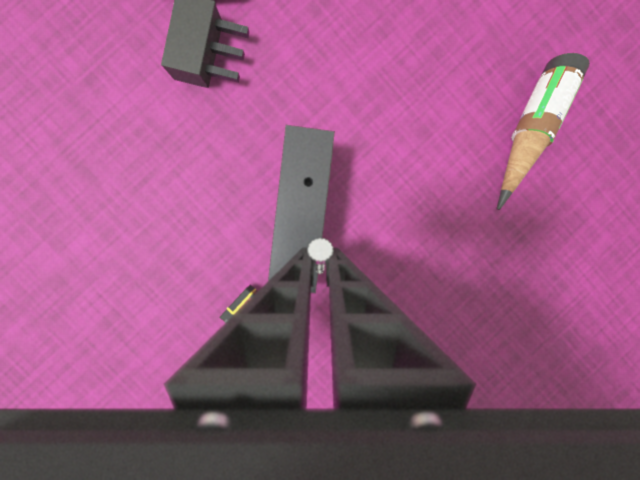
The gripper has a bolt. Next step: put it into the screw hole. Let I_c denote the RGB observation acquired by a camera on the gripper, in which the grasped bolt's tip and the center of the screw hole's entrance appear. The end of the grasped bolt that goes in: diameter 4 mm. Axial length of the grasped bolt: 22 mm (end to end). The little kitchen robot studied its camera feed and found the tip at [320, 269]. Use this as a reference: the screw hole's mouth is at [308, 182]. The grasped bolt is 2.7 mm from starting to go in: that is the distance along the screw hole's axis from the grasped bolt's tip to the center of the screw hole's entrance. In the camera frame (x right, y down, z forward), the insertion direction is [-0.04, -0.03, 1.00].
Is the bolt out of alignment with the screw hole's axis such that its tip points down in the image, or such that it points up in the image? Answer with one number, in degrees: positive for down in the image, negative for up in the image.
29

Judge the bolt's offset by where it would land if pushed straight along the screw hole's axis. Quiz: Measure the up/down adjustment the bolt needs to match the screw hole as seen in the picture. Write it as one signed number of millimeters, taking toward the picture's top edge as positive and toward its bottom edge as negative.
+40.9 mm

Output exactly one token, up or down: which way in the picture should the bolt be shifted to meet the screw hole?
up

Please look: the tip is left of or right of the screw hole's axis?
right

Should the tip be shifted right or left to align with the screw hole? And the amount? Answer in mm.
5.5 mm left

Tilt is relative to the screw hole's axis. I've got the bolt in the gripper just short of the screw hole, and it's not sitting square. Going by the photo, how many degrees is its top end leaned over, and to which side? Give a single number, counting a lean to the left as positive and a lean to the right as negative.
2°

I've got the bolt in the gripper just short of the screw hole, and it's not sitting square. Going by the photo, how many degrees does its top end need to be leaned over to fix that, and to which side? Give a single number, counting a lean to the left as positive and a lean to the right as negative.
-2°

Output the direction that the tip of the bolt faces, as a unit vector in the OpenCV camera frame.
[0.00, 0.46, 0.89]

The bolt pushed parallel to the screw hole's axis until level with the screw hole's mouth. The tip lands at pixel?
[320, 268]

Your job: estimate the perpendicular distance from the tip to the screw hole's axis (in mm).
41.3
